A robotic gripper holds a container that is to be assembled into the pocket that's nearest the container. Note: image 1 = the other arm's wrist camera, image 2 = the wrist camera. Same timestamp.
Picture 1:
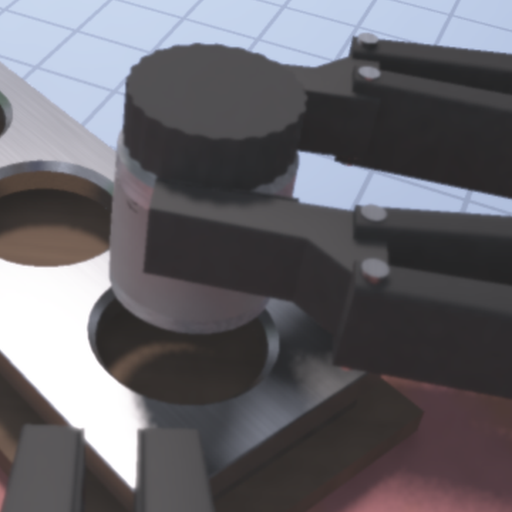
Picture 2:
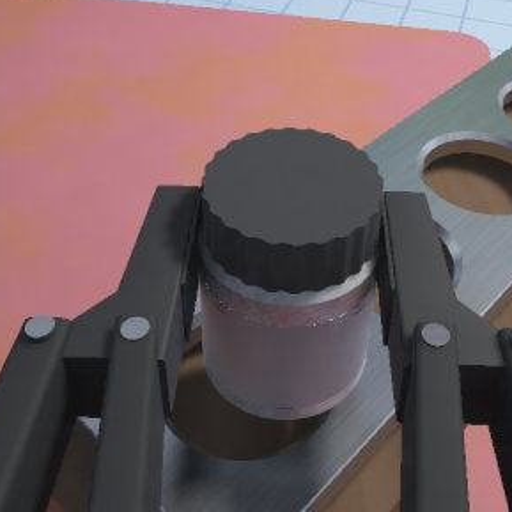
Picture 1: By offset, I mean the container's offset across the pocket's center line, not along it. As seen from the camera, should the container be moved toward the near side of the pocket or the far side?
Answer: near
